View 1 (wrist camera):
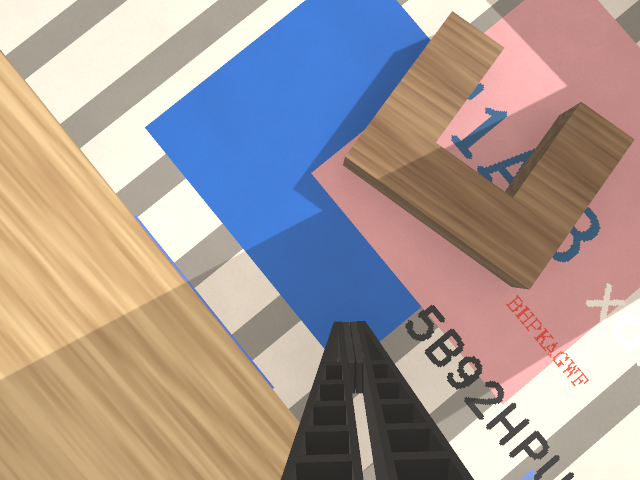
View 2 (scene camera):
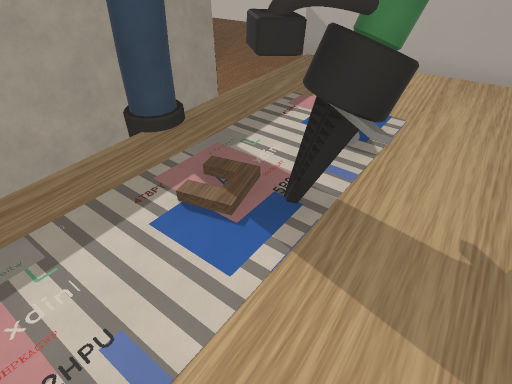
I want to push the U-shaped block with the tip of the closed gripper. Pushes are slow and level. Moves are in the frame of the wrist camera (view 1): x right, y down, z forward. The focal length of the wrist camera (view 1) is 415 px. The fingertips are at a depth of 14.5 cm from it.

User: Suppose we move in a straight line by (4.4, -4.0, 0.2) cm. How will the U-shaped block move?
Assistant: It slides, and turns counterclockwise by about 15° (seen from above).

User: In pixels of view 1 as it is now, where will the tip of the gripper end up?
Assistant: (474, 220)

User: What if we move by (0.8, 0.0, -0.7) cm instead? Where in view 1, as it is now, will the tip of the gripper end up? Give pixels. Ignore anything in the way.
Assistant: (376, 341)

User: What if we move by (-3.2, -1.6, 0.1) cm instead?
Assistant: (258, 290)

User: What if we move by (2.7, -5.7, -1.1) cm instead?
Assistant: (434, 167)
